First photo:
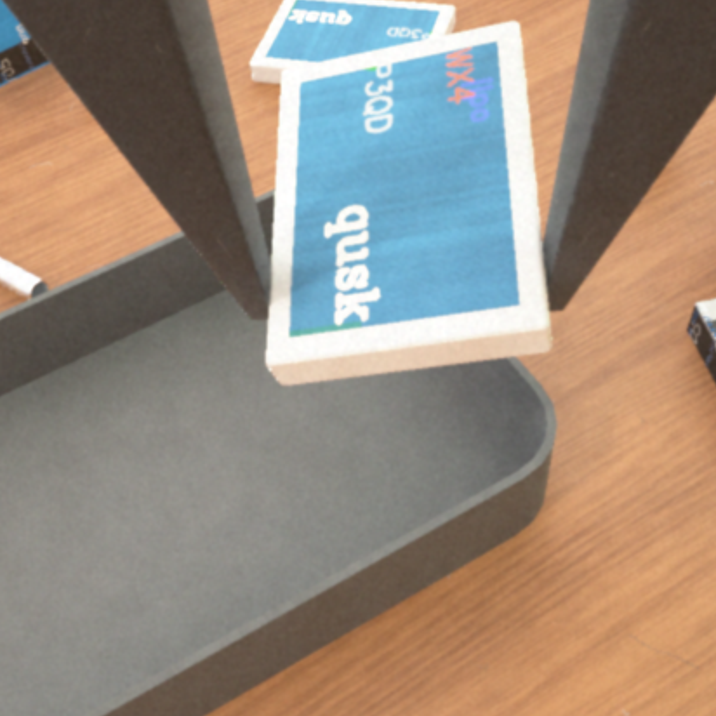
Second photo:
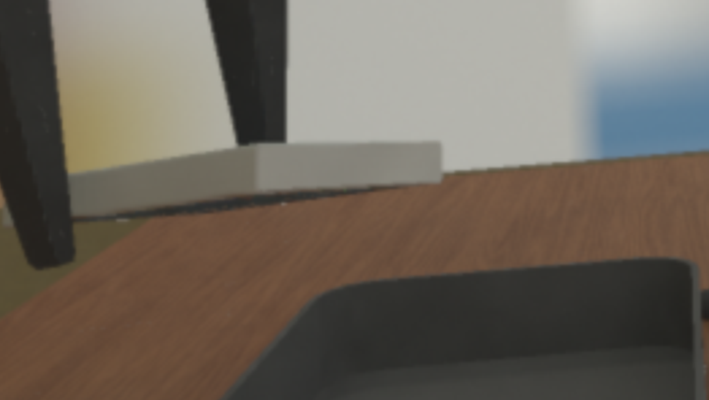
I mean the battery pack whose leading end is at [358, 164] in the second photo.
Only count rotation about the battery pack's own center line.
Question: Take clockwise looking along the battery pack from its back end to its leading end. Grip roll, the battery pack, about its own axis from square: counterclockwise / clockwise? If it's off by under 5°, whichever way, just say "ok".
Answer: counterclockwise
